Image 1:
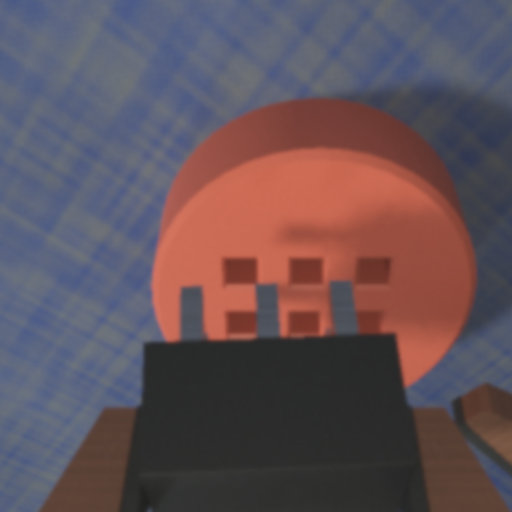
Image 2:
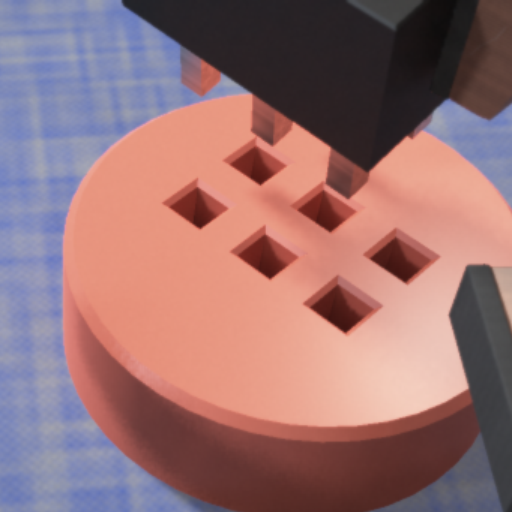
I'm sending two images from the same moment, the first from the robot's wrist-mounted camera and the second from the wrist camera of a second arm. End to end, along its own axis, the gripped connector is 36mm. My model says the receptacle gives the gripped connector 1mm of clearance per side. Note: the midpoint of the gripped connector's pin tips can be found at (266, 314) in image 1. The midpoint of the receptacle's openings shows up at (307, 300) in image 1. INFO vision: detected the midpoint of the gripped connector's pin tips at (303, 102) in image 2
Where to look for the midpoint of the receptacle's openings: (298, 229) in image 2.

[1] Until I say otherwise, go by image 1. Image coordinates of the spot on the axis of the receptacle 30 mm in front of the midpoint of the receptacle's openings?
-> (312, 416)

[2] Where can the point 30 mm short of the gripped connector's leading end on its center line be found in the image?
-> (275, 470)

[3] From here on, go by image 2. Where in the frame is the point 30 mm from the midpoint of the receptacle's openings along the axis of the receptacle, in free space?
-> (342, 38)

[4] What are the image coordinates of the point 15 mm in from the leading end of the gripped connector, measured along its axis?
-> (312, 17)

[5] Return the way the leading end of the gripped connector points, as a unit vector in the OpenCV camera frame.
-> [0.10, 0.45, 0.88]

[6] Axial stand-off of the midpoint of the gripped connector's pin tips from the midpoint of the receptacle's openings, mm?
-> 12.7 mm

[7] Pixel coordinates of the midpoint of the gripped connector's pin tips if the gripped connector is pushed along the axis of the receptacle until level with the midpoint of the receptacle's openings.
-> (287, 175)

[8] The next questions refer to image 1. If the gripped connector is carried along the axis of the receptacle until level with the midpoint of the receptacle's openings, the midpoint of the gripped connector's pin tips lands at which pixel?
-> (266, 270)

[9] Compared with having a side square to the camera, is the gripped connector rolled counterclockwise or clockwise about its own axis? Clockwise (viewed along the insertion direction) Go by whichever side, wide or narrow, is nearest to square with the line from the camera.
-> Clockwise

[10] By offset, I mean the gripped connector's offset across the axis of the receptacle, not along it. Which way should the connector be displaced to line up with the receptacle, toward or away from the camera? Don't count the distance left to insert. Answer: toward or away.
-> away

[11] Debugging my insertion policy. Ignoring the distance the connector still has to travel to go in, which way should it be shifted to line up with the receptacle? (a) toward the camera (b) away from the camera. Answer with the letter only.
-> b

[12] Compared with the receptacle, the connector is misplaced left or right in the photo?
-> Left

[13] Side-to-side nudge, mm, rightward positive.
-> 7.3 mm

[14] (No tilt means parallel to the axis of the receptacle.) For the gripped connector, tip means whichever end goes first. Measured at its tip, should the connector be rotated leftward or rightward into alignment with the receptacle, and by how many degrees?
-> Rightward, 3°

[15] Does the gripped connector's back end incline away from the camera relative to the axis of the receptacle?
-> Yes

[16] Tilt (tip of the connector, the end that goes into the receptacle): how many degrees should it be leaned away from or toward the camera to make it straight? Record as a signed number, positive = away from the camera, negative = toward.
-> 12°
